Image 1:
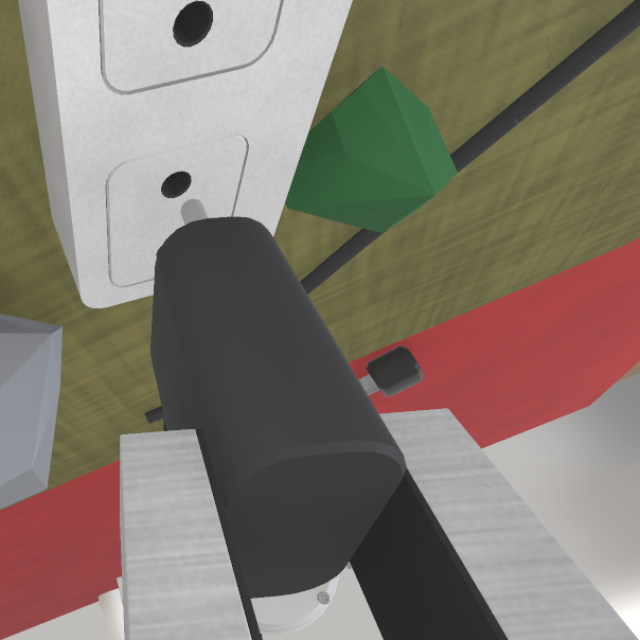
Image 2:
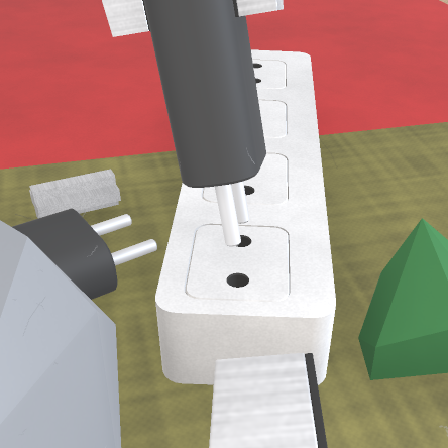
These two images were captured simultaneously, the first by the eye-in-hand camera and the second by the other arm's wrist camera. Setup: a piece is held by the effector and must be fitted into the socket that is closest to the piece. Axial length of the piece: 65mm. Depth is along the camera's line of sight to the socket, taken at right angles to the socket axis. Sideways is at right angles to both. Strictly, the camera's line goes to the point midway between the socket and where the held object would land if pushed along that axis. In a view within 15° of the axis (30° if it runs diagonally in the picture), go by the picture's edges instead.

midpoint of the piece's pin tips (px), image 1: x=186, y=251
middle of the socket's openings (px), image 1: x=172, y=220
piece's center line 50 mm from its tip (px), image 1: x=256, y=441
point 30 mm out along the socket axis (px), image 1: x=228, y=329
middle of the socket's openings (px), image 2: x=239, y=259
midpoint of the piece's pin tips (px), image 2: x=238, y=232
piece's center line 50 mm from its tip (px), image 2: x=205, y=45
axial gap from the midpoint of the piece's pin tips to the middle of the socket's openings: 9.4 mm
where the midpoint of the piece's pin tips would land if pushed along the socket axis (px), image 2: x=238, y=259
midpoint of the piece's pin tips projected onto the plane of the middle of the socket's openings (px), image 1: x=170, y=219
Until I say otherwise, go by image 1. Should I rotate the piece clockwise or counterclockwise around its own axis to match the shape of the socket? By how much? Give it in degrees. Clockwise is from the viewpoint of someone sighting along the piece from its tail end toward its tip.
counterclockwise, 4°
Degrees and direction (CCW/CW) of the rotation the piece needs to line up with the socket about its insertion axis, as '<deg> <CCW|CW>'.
4 CCW
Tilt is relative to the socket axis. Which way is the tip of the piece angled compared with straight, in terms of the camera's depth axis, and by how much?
Away from the camera, 19°
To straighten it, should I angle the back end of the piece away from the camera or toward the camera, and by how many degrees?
Away from the camera, 19 degrees
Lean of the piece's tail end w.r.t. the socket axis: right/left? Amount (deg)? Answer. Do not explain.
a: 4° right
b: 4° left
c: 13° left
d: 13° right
b
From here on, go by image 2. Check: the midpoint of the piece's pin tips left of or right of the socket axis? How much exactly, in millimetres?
left, 0.4 mm
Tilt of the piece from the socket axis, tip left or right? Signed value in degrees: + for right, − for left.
10
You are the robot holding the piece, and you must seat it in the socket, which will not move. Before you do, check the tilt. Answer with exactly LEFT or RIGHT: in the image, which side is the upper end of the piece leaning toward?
LEFT
